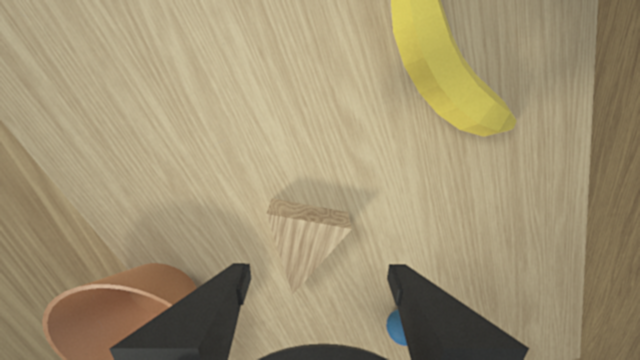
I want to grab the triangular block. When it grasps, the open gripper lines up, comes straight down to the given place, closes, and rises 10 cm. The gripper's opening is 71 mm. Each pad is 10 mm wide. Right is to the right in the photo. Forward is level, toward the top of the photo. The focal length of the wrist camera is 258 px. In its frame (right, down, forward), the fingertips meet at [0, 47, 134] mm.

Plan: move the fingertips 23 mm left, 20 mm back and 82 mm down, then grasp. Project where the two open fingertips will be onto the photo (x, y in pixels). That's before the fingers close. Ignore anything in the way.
[249, 219] and [333, 220]

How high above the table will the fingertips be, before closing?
13 mm

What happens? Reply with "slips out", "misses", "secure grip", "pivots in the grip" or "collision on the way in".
collision on the way in

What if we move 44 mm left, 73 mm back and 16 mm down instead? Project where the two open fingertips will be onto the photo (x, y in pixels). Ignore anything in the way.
[203, 337] and [306, 337]

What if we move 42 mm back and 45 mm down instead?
[271, 272] and [366, 272]

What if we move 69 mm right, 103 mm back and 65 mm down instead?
[355, 307] and [433, 307]

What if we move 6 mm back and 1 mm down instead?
[252, 277] and [385, 278]

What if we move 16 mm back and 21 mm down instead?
[261, 266] and [376, 267]

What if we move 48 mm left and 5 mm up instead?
[150, 279] and [294, 279]

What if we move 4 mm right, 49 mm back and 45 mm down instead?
[276, 279] and [370, 279]

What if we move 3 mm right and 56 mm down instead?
[273, 214] and [372, 215]
